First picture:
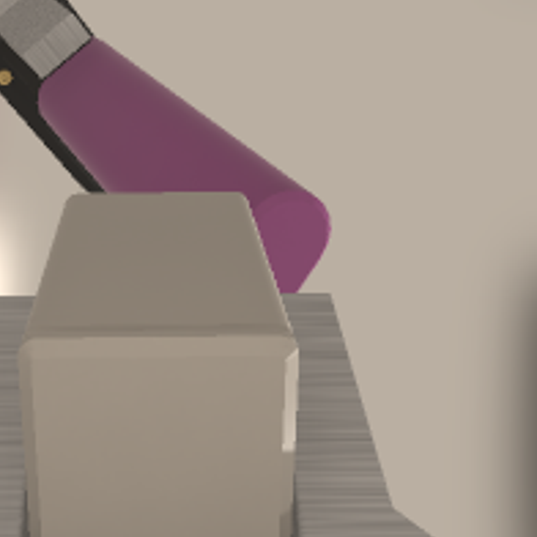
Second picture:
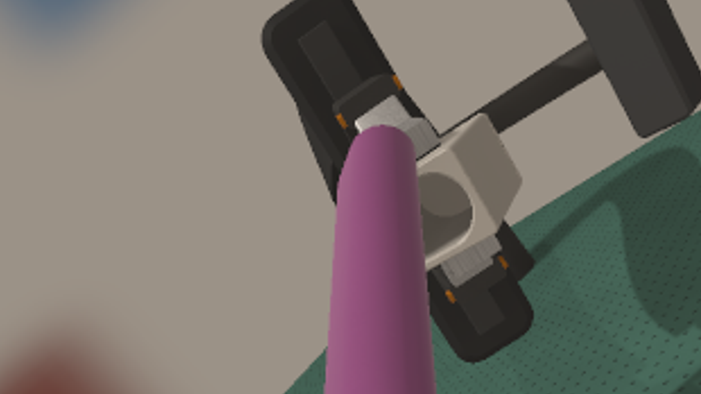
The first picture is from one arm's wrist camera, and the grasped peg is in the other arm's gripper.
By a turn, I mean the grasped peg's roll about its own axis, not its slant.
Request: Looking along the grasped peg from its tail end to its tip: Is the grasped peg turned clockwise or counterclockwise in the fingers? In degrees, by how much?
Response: clockwise, 20°

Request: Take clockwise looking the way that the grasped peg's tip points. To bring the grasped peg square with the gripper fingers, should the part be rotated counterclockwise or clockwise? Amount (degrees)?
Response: counterclockwise, 20°

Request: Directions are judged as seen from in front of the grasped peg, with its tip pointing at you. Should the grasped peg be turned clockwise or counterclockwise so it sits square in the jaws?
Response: clockwise
